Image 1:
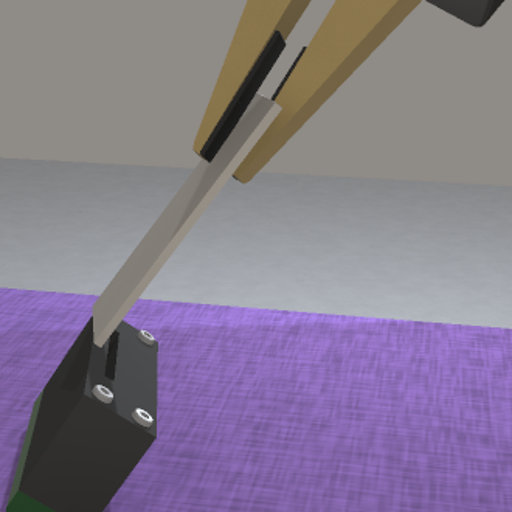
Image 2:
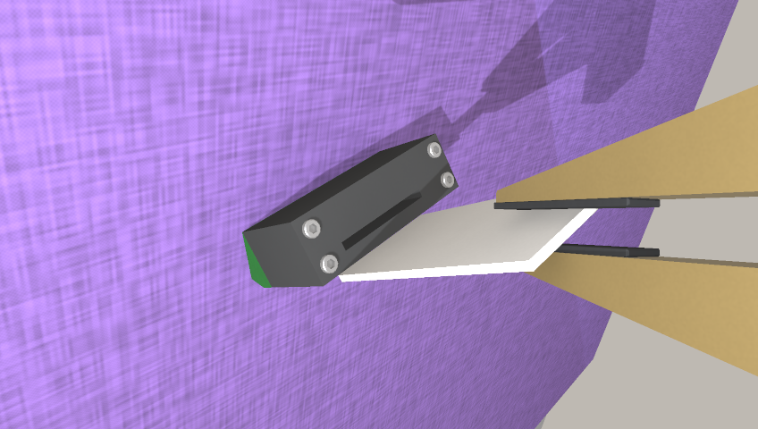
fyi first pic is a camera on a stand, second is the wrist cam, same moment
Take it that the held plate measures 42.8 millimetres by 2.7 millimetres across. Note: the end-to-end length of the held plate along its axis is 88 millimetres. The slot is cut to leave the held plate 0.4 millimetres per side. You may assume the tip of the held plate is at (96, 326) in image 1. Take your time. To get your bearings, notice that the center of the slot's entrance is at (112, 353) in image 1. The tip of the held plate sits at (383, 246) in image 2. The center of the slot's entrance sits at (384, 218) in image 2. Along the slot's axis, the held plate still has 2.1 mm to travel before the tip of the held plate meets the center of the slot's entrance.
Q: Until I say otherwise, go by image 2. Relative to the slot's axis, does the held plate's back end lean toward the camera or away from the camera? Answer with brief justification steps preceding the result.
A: If it were straight, the held plate would be seen about 39° from end-on
It's seen about 33° from end-on
Its back end leans 39 - 33 = 6° toward the camera, so its leading end points away from the camera
Answer: toward

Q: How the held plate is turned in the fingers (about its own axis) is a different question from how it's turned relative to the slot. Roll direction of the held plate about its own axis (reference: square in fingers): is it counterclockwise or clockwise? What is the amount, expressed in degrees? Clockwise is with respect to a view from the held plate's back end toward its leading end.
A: 31 deg counterclockwise

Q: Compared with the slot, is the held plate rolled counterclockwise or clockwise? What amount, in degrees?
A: 1 deg counterclockwise

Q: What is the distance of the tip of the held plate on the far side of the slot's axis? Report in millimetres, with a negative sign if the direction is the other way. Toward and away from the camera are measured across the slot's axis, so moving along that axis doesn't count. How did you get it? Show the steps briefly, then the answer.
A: Image 2: leading end at (383, 246), slot at (384, 218)
Image 1: leading end at (96, 326), slot at (112, 353)
Let g be the gap along the axis, d the offset away from image 2's camera, and s the offset downward in image 2
s ≈ 10.4 mm
In image 2 it looks -2.2 mm out along the axis: 0.64 g + 0.77 d - 0.03 s = -2.2
In image 1 it looks 4.1 mm out along the axis: 0.95 g - 0.31 d + 0.07 s = 4.1
Solving: g = 2.2 mm, d = -4.2 mm
Answer: -4.2

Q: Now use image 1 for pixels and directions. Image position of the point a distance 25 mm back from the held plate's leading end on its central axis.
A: (142, 264)

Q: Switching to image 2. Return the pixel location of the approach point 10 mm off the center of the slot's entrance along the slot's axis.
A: (401, 215)

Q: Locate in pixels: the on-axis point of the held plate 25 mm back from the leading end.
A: (423, 240)

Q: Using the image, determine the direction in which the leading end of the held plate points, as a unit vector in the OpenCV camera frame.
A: [-0.53, 0.13, 0.84]

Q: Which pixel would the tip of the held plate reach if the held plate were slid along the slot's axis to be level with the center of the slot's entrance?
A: (379, 247)

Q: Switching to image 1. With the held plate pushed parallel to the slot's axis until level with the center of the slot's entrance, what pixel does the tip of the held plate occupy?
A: (92, 331)

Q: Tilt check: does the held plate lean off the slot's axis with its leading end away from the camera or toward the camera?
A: toward

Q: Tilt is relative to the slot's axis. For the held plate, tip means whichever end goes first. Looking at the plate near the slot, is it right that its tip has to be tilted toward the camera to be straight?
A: No

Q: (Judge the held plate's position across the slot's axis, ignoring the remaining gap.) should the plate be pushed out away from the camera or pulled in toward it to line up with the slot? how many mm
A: pulled in toward the camera, 6.6 mm

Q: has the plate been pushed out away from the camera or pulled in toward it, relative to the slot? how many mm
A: pushed out away from the camera, 6.6 mm
